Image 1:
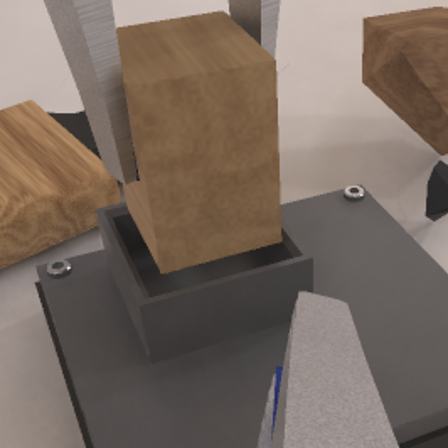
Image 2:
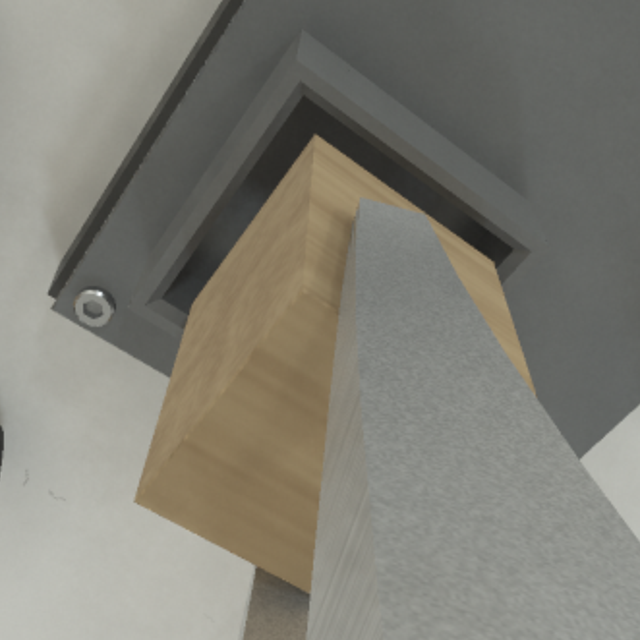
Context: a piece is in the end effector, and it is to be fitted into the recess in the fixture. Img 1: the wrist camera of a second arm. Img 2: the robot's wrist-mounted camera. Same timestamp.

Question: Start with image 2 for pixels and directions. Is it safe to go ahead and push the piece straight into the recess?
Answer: Yes. It's lined up and straight, so slide it straight in.

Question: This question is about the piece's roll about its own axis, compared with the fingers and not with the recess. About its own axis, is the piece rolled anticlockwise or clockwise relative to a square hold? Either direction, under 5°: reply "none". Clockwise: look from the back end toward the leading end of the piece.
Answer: Clockwise
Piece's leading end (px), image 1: (202, 225)
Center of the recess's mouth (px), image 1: (199, 232)
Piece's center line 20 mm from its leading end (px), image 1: (193, 148)
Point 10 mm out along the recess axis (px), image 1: (195, 196)
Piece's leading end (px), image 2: (340, 282)
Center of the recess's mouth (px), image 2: (334, 279)
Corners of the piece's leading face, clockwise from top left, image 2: (315, 133), (493, 261), (362, 407), (192, 303)
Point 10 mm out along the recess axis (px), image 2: (334, 313)
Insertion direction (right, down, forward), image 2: [0.00, -0.54, 0.84]
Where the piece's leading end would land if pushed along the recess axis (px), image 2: (340, 276)
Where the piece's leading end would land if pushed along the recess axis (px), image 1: (203, 232)
